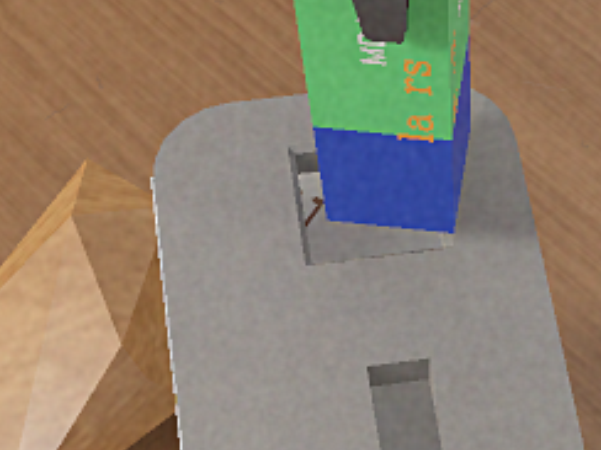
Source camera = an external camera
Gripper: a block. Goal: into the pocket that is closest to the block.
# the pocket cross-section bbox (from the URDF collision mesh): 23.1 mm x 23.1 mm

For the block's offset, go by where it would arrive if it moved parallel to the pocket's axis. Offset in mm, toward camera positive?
3 mm

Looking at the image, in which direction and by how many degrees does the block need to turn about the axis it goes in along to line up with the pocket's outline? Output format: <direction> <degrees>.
counterclockwise 17

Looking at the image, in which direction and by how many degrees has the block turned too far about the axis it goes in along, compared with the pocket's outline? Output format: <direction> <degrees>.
clockwise 17

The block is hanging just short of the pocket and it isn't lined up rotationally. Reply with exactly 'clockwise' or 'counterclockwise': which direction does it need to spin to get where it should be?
counterclockwise

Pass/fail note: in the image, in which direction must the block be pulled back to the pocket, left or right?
Left

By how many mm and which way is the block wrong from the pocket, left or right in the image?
5 mm right

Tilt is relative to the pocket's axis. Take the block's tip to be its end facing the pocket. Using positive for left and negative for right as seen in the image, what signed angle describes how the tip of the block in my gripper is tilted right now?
-2°

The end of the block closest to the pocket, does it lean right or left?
It leans right.
